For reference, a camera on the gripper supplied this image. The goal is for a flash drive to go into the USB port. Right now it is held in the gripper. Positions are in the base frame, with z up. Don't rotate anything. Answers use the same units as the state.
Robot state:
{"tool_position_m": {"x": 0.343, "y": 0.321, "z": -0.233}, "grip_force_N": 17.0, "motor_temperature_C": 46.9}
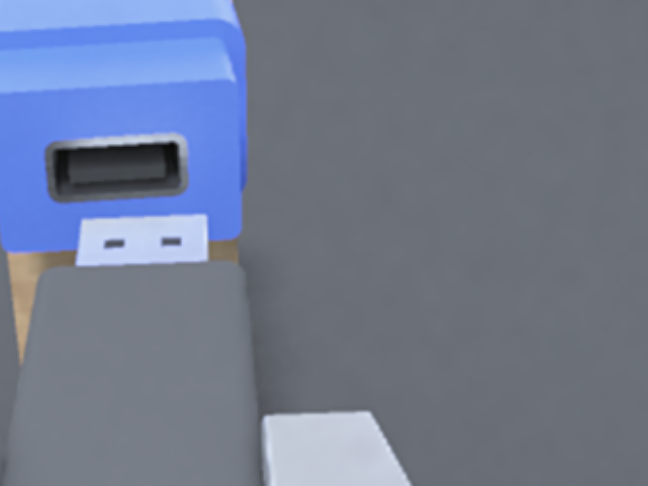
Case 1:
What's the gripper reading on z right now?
-0.233

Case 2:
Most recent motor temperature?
46.9 C

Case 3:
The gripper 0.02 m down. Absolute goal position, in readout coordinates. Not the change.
{"x": 0.343, "y": 0.321, "z": -0.253}
